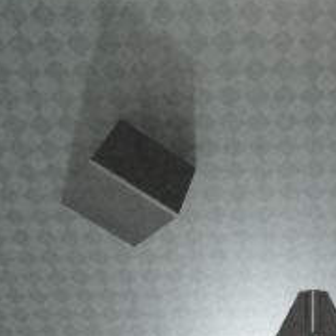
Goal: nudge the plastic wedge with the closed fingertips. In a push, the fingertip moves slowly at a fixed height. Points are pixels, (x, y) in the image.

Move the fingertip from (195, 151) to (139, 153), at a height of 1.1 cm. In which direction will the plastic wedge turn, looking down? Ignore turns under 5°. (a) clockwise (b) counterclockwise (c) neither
b
